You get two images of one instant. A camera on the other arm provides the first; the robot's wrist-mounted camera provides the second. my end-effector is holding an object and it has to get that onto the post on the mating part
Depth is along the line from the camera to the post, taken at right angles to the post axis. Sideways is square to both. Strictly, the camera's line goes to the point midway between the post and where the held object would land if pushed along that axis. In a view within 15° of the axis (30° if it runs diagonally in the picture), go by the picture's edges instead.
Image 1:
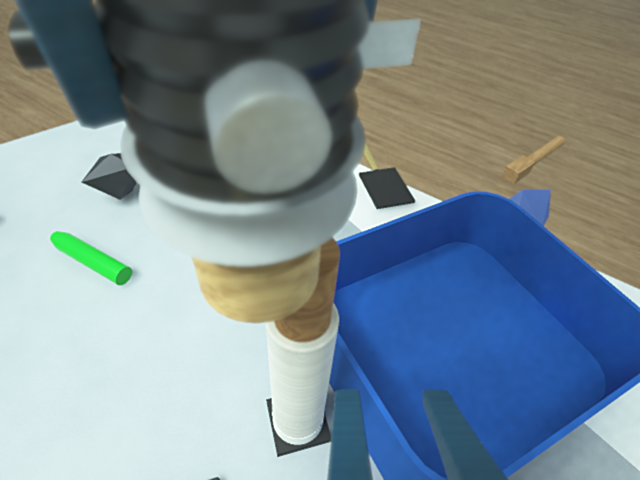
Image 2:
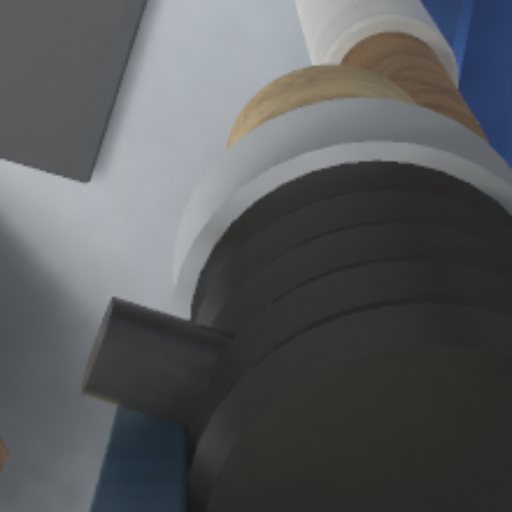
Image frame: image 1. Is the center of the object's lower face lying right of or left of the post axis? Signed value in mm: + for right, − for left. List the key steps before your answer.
Leading end at [259, 272], post at [305, 251]
Gap along the axis ≈ 0.3 mm
Pushed straight on, it lands at [259, 273]
Its miss has a component of 46.3 px left
Scale that way ≈ 3.99 px/mm
Offset = 46.3 / 3.99 = 11.6 mm
Answer: -11.6
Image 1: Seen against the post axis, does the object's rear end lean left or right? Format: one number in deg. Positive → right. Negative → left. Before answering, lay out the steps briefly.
Leading end at [259, 272]
50 mm back along its center line: [242, 79]
If it were straight, that would be at [242, 79]
The difference has a component of 0.0 px left
At about 6.43 px/mm, that's 0.0 / 6.43 = 0.0 mm
Its rear end leans asin(0.0 / 50) = 0° that way
Answer: 0
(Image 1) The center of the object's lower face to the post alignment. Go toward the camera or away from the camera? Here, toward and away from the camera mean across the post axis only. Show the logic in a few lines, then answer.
Image 1: leading end at [259, 272], post at [305, 251]
Image 2: leading end at [329, 162], post at [426, 164]
Let g be the gap along the axis, d the offset away from image 1's camera, and s the offset to the right in image 1
s ≈ -11.6 mm
In image 1 it looks -5.6 mm out along the axis: 0.65 g + 0.76 d + 0.06 s = -5.6
In image 2 it looks -5.2 mm out along the axis: 0.45 g - 0.5 d + 0.74 s = -5.2
Solving: g = 0.2 mm, d = -6.6 mm
Answer: away
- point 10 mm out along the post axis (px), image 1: [306, 224]
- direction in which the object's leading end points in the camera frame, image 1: [-0.05, 0.67, 0.74]
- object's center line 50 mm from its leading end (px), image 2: [385, 385]
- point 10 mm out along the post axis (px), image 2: [440, 197]
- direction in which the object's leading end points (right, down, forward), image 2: [0.01, -0.25, 0.97]
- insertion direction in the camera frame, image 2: [0.01, -0.25, 0.97]
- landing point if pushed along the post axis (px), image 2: [328, 162]
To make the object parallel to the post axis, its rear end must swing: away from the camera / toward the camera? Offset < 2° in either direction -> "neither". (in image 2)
neither
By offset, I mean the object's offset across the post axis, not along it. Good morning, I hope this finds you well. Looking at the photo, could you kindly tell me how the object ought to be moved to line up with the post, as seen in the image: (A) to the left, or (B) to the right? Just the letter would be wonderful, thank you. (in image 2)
B
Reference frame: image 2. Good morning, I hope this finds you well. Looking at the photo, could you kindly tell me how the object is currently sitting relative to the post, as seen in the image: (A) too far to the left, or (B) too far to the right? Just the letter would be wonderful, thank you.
A
